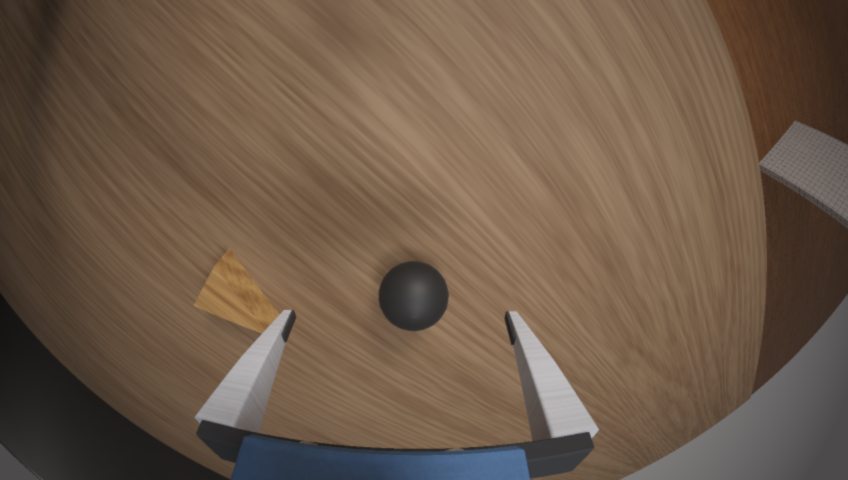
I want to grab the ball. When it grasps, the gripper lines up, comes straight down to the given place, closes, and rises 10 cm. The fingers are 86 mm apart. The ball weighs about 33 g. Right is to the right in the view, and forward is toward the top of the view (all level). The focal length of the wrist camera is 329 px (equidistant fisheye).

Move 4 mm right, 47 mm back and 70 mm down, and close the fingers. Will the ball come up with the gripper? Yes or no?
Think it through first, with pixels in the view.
Open fingertips: (347, 293) and (478, 293)
Their height above the table: 29 mm
Way in: clear.
The fingers overlap it by 18 mm from their tips.
Width at the pads: 44 mm
Once gripped, the pads press on it about 15° from head-on.
Weight: about 33 g
Center of mass: (413, 296), 6 mm horizontally from the middle of where it's gripped
The pads can hold that.
Answer: Yes
